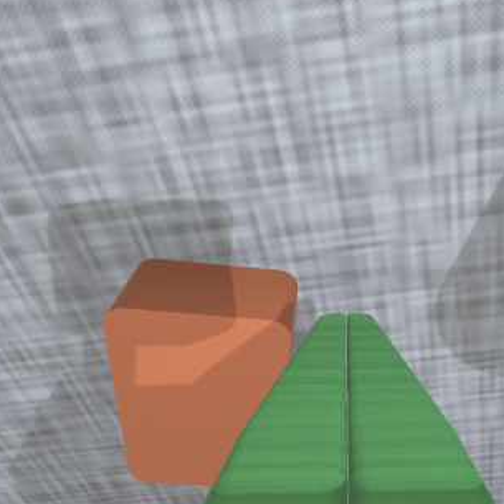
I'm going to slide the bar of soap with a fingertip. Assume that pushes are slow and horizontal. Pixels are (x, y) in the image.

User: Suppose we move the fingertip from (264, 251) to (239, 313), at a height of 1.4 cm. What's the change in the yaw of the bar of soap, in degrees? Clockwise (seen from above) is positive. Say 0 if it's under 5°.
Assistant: 0
